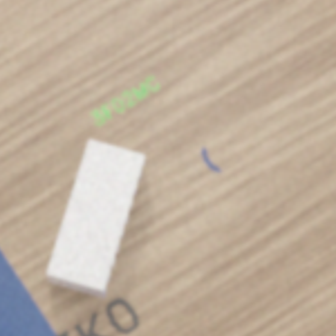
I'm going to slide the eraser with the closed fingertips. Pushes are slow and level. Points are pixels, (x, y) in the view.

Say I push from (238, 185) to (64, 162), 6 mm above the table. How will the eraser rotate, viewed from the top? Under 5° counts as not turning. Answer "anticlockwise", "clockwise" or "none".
anticlockwise
